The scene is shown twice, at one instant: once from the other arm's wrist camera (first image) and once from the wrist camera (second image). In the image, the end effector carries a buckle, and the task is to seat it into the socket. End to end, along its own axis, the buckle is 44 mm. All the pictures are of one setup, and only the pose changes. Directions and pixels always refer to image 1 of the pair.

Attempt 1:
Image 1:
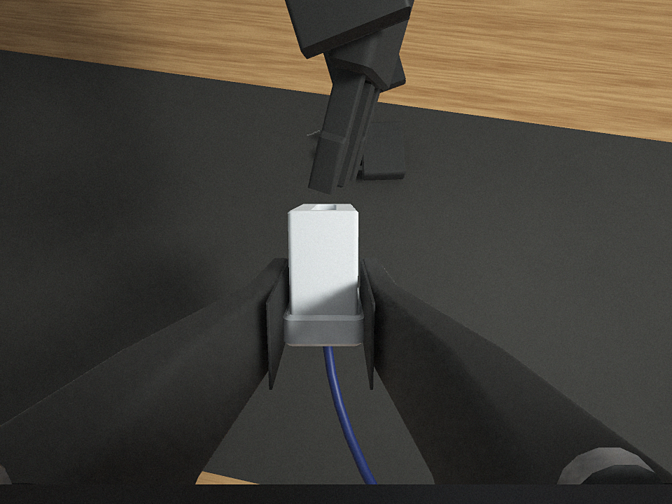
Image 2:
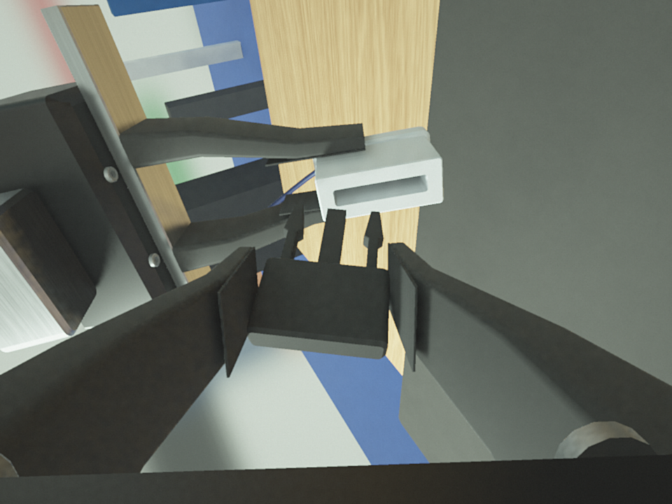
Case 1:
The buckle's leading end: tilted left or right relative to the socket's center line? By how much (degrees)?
Left, 15°

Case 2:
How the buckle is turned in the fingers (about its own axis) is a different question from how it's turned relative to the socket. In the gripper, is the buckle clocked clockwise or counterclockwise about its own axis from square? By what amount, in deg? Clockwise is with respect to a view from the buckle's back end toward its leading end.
Clockwise, 2°

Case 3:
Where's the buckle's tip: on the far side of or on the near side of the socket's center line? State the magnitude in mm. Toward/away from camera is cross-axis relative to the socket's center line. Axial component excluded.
Near side, 14.3 mm

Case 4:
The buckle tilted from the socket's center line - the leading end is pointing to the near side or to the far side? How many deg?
Far side, 11°

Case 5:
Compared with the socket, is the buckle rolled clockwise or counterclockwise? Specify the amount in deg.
Clockwise, 12°
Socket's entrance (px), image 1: [325, 206]

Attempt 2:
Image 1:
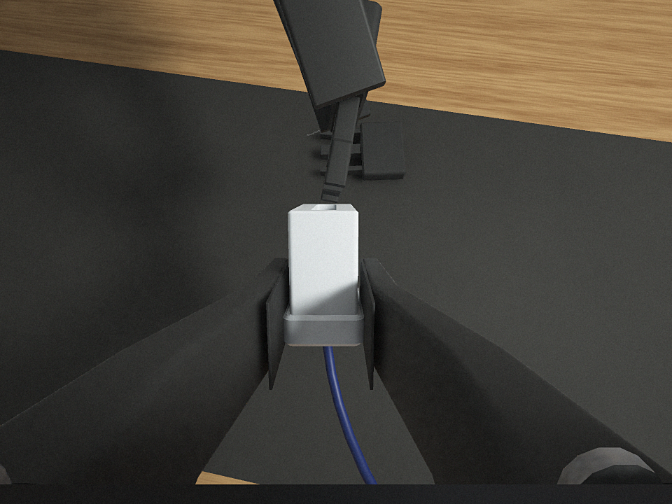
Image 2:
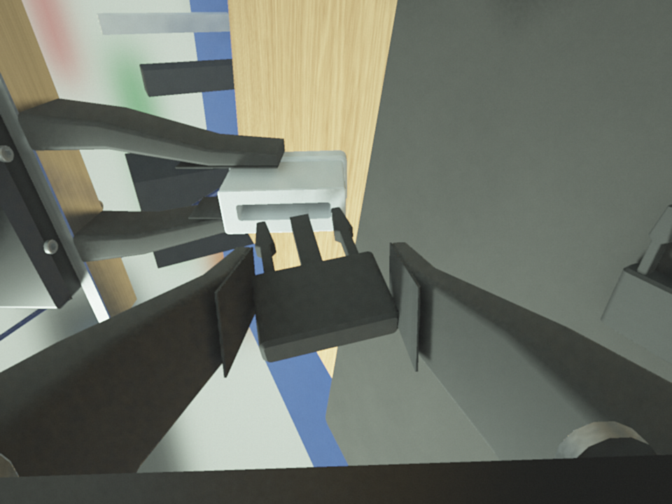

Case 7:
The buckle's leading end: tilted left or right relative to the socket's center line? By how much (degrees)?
Left, 10°

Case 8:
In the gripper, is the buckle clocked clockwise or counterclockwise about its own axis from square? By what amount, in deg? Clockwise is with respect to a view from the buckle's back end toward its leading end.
Counterclockwise, 2°

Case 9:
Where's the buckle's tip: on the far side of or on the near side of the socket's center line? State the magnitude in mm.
Far side, 4.9 mm

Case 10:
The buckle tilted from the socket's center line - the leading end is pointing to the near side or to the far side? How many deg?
Near side, 12°

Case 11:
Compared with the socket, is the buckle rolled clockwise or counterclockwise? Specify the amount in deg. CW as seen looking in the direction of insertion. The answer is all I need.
Counterclockwise, 3°
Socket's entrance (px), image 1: [325, 206]
